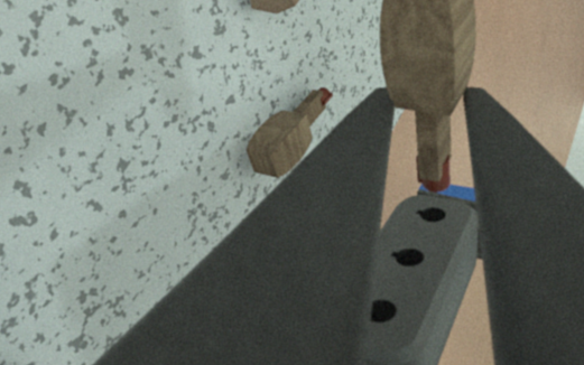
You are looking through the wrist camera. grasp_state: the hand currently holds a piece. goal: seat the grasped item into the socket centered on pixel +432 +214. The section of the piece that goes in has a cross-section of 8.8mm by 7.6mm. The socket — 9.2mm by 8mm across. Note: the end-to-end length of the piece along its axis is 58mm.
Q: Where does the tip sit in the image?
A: (436,183)
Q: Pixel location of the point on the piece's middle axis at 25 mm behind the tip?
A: (432,103)
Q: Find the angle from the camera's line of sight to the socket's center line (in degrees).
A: 56
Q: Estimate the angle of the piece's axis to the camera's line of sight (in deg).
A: 51
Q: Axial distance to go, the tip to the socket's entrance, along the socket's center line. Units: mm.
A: 20.7 mm
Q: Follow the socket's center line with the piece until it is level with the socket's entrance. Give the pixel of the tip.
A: (436,248)
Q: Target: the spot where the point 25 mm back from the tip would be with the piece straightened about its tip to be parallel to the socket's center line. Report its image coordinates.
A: (436,97)
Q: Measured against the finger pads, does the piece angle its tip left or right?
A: Right
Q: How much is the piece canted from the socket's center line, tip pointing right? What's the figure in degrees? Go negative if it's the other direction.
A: 2
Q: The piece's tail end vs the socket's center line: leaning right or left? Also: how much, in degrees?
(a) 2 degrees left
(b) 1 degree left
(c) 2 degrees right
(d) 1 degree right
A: a
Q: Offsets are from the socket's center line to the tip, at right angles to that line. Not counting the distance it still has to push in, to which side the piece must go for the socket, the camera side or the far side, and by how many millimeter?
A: To the far side, 16.4 mm.
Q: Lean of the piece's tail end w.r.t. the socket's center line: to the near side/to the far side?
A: Near side
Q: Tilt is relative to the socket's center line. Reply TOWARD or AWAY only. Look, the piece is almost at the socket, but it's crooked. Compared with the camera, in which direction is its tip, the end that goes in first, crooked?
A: AWAY
